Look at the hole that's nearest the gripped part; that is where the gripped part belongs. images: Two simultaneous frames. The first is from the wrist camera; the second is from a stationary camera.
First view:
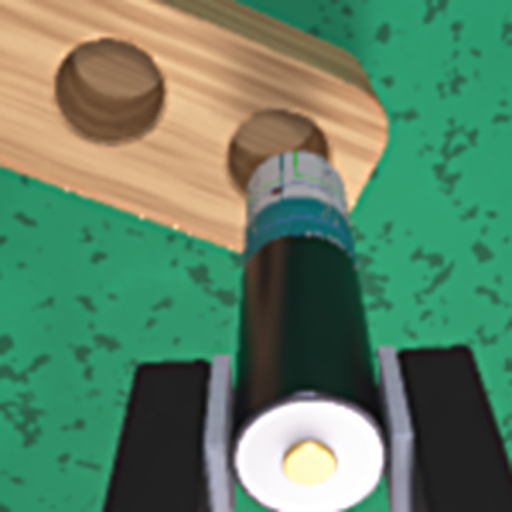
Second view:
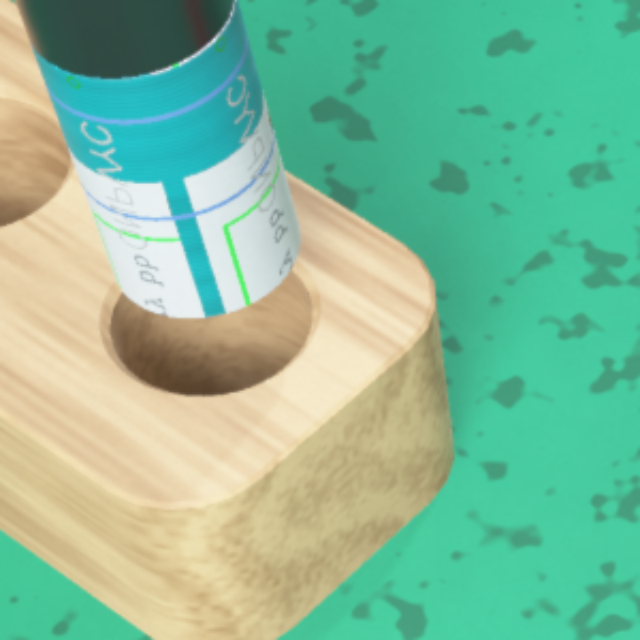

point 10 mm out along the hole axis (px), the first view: [282, 182]
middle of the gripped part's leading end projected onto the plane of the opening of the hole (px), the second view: [225, 332]
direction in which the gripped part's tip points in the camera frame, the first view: [-0.03, -0.38, 0.92]
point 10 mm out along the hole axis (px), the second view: [194, 242]
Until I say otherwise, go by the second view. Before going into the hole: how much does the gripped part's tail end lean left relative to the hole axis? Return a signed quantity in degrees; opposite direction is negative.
+4
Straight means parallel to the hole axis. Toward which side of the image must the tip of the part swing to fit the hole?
Left
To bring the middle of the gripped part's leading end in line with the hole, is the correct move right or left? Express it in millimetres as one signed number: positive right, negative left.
-1
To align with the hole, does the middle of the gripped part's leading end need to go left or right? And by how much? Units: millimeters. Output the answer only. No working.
1 mm left
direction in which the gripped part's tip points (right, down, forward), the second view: [0.05, 0.55, 0.83]
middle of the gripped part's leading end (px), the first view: [296, 195]
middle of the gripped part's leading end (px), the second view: [207, 251]
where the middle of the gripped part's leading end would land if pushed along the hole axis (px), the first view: [290, 168]
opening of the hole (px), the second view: [210, 313]
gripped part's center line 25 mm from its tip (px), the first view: [299, 269]
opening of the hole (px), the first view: [278, 159]
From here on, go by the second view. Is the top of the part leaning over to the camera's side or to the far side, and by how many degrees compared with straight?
To the far side, 2 degrees.
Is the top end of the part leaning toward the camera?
No
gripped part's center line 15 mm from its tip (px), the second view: [170, 133]
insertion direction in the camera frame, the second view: [-0.02, 0.54, 0.84]
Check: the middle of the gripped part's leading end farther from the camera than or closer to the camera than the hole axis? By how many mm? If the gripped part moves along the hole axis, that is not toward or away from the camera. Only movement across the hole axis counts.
3 mm closer
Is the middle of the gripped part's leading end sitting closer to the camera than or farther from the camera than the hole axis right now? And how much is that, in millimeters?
3 mm closer
